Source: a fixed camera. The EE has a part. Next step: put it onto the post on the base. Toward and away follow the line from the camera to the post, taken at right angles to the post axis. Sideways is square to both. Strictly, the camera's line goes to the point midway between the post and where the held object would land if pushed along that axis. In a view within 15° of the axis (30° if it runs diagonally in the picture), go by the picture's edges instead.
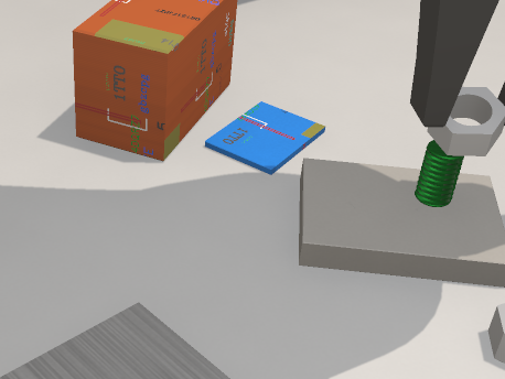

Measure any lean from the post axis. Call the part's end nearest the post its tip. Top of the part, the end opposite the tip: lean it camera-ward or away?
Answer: Away

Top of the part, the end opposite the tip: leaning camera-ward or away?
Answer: Camera-ward

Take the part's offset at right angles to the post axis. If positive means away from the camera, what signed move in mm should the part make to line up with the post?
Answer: -1.7 mm

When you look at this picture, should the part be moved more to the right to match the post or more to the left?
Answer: left
